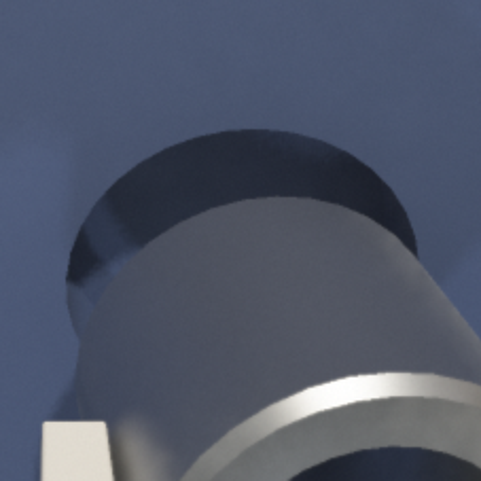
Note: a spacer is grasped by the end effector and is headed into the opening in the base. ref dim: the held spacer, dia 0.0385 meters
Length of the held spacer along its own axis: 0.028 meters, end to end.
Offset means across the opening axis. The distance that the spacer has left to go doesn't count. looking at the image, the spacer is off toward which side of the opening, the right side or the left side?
the left side
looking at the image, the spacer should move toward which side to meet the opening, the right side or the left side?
the right side
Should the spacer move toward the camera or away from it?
toward
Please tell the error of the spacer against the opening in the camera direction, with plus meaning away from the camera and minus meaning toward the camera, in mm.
+1.4 mm
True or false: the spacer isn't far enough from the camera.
False
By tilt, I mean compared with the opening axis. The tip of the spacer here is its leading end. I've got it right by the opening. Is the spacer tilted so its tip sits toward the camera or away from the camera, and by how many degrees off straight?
Tip away from the camera, 2.4°
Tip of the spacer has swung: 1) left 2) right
1
